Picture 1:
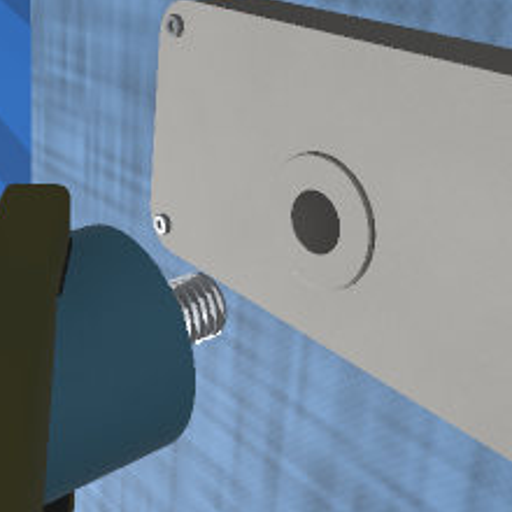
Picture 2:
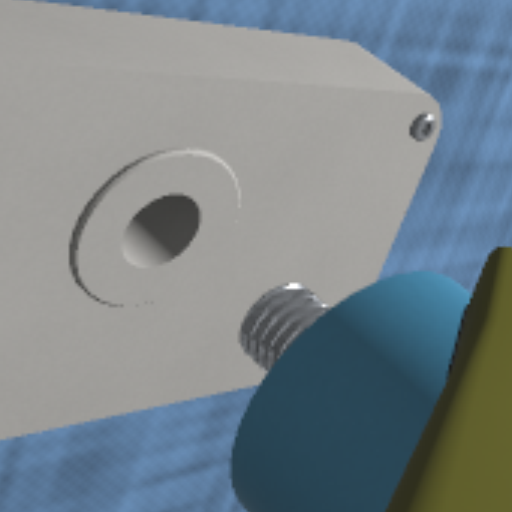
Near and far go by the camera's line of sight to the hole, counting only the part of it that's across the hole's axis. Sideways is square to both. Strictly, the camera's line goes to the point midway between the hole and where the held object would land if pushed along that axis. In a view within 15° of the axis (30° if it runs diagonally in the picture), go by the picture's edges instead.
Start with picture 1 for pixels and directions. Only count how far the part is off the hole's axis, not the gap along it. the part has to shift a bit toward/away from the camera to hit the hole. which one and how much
away, 1.0 mm

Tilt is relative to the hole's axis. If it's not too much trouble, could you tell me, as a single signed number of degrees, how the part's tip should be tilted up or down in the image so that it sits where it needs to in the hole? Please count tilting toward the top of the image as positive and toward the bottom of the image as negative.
-3°

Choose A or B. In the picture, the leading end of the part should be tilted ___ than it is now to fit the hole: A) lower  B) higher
A

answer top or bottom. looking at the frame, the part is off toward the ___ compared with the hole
bottom
